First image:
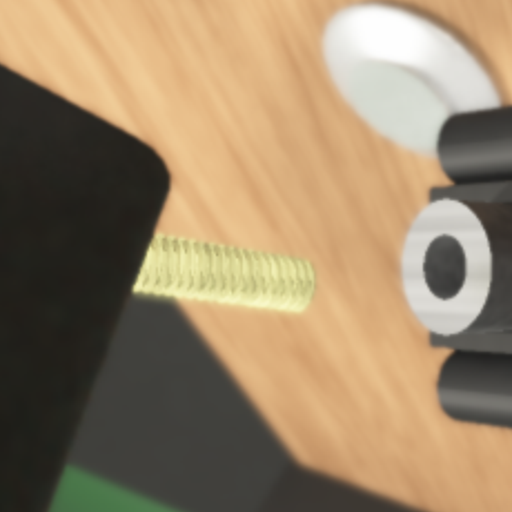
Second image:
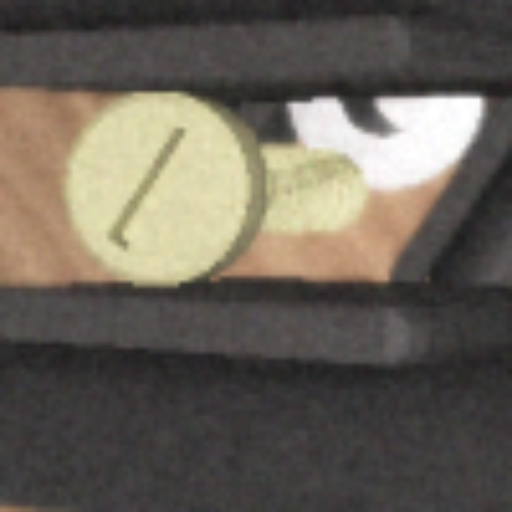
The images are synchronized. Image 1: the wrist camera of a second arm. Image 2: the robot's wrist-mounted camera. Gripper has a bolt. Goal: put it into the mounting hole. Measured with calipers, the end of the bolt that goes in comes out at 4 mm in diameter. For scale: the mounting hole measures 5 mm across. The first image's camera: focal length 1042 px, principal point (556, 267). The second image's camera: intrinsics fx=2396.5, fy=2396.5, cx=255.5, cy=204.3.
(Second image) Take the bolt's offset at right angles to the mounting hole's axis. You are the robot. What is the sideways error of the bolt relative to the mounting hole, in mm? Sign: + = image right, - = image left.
-2 mm
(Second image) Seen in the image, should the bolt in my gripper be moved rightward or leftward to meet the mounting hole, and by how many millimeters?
Rightward, 2 mm
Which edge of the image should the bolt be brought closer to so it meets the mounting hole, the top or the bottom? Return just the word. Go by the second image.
top
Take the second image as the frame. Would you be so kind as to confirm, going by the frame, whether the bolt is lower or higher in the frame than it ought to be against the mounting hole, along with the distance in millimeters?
Lower, 5 mm
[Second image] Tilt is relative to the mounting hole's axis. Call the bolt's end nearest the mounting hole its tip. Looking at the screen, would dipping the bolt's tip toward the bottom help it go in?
No
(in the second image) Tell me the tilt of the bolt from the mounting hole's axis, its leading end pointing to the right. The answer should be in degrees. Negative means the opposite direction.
+8
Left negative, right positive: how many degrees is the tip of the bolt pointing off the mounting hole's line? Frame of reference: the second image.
8°
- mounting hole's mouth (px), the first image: (444, 267)
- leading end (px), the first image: (302, 285)
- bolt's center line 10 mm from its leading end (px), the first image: (169, 265)
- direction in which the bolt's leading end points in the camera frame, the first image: [0.69, 0.14, 0.71]
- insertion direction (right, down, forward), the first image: [0.68, 0.00, 0.73]
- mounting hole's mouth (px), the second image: (384, 90)
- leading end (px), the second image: (330, 189)
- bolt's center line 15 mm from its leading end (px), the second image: (234, 188)
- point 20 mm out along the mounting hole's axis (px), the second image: (330, 95)
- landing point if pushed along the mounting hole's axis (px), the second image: (355, 180)
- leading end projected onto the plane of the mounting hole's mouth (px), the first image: (404, 284)
